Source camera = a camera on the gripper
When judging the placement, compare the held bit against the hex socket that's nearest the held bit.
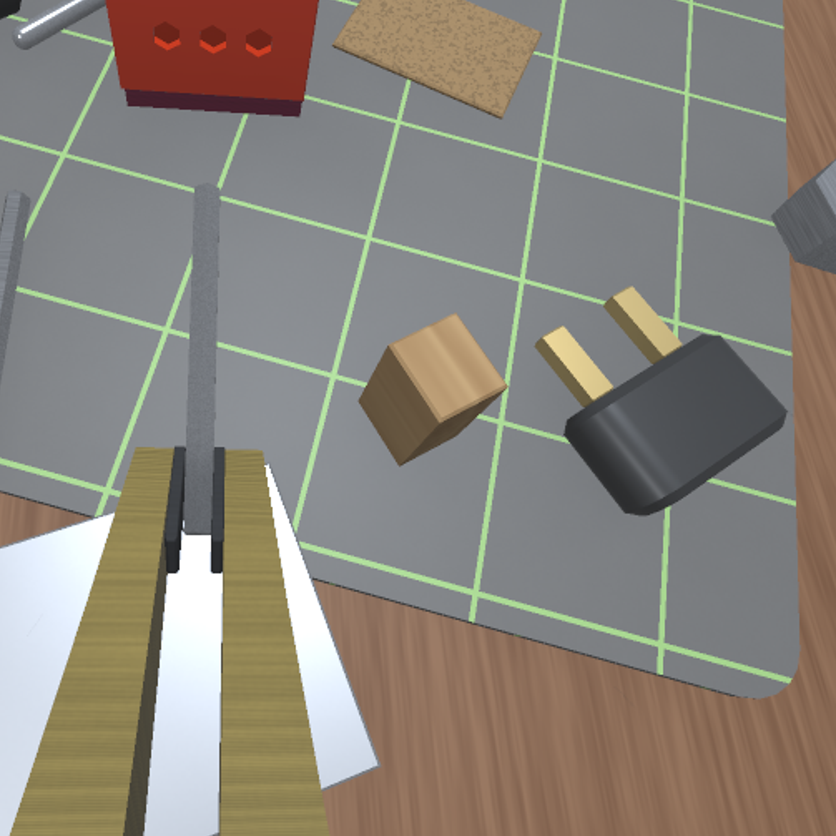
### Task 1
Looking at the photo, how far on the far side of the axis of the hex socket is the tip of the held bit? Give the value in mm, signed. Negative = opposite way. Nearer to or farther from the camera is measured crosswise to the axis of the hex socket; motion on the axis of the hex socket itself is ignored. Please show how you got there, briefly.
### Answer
Leading end at [207, 190], hex socket at [212, 39]
Gap along the axis ≈ 40.1 mm
Pushed straight in, it lands at [212, 45]
Its miss has a component of 5.9 px away from the camera
Scale that way ≈ 4.28 px/mm
Offset = 5.9 / 4.28 = 1.4 mm
Answer: +1.4
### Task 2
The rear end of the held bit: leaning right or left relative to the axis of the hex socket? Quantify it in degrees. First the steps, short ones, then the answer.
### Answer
Leading end at [207, 190]
50 mm back along its center line: [200, 430]
If it were straight, that would be at [199, 419]
The difference has a component of 1.8 px right
At about 5.52 px/mm, that's 1.8 / 5.52 = 0.3 mm
Its rear end leans asin(0.3 / 50) = 0° that way
Answer: 0 degrees
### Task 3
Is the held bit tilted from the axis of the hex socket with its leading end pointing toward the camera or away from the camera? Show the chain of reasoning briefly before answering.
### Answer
Leading end at [207, 190]
50 mm back along its center line: [200, 430]
If it were straight, that would be at [199, 419]
The difference has a component of 12.8 px away from the camera
At about 1.99 px/mm, that's 12.8 / 1.99 = 6.4 mm
Its rear end leans asin(6.4 / 50) = 7° that way, so its leading end points toward the camera
Answer: Toward
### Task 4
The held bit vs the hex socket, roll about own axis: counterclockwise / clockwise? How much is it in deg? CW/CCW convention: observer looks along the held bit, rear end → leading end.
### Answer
0 degrees
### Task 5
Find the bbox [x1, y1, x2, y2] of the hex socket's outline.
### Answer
[199, 25, 225, 52]
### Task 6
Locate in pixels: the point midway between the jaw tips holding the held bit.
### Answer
[200, 463]
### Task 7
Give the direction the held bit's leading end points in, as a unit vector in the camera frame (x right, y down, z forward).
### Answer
[0.01, -0.98, 0.19]
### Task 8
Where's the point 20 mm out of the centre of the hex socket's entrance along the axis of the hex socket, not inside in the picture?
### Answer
[210, 108]
